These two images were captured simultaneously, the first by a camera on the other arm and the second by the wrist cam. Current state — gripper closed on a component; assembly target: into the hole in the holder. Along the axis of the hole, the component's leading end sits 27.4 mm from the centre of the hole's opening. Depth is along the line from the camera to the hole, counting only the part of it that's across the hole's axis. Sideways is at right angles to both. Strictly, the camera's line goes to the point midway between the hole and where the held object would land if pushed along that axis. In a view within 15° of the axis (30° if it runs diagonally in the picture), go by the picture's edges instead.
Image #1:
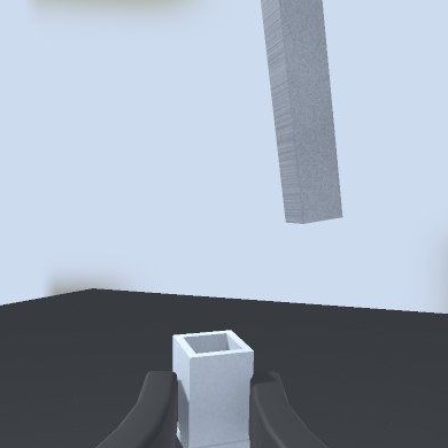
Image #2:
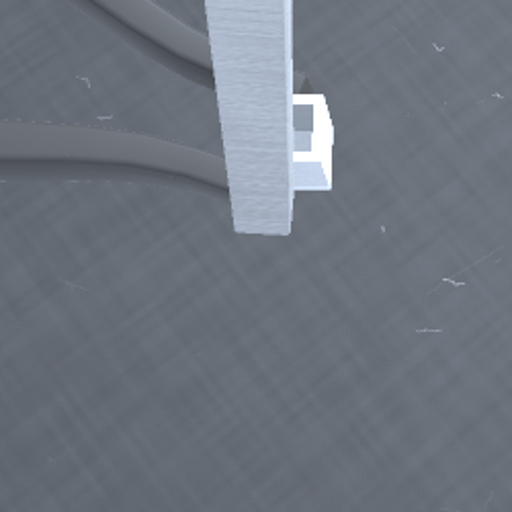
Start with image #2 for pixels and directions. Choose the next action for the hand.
Tilt the component's back end 9° left and 4° closer to the camera, pivoting on its tip. Move the component 1.04 cm right and 2.15 cm farther from the camera. Then push it straight in.

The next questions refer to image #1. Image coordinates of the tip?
[313, 219]

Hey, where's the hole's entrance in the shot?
[211, 342]

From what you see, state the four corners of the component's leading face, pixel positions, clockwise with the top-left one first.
[284, 222], [322, 216], [344, 217], [303, 224]

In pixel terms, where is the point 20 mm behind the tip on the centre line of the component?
[304, 130]

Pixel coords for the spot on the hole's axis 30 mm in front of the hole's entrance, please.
[215, 209]

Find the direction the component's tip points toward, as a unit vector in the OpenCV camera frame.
[0.13, 0.98, 0.17]

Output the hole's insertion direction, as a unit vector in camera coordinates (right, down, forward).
[-0.02, 0.97, 0.23]

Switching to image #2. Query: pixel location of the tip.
[264, 207]

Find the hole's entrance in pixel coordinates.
[287, 127]

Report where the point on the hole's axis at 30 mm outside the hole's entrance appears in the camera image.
[268, 79]

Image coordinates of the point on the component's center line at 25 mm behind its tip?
[260, 151]

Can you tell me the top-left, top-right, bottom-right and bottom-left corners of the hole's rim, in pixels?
[262, 102], [314, 102], [312, 152], [260, 152]

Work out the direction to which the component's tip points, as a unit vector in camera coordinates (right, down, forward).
[-0.10, 0.48, 0.87]

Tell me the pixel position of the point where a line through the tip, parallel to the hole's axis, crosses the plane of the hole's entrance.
[283, 240]

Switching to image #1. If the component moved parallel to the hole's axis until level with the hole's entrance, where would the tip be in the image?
[306, 333]

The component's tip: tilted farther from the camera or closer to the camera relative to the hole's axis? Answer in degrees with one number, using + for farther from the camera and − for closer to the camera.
-2

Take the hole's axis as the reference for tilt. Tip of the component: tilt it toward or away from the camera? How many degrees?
Away, 2°
